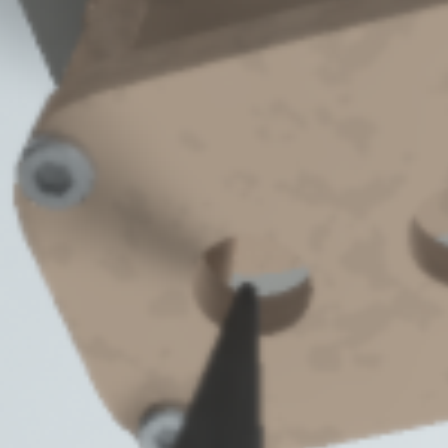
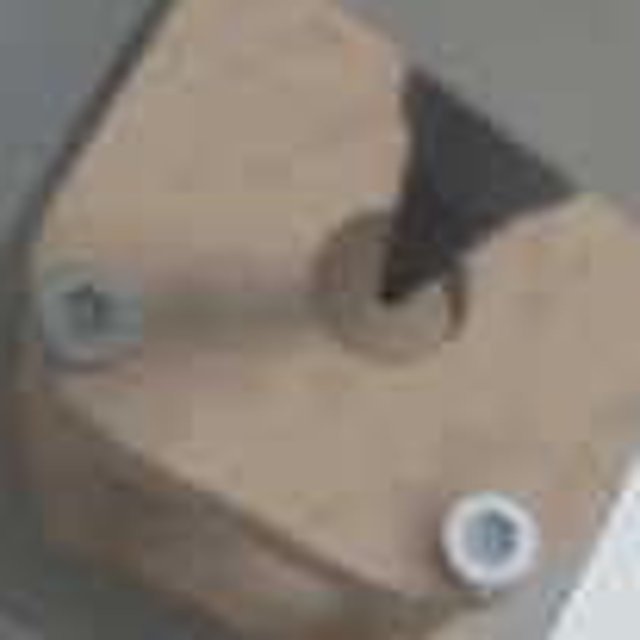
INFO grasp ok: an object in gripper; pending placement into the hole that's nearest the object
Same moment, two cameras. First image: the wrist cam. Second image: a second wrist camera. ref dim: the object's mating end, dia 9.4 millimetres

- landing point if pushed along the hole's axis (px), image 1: [247, 290]
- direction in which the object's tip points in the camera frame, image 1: [0.05, -0.62, 0.78]
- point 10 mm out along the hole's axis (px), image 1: [239, 354]
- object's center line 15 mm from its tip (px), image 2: [438, 220]
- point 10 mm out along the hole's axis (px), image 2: [420, 239]
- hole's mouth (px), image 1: [251, 286]
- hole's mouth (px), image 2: [390, 287]

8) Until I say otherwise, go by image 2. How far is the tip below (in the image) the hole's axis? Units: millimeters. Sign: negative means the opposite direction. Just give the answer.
0.5
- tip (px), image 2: [390, 294]
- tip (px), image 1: [247, 291]
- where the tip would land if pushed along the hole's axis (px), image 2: [390, 295]
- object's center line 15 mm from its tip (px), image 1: [228, 395]
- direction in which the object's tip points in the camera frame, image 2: [-0.31, 0.23, 0.92]

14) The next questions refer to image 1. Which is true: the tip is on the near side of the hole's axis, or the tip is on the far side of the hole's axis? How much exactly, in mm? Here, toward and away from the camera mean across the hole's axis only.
0.5 mm to the far side
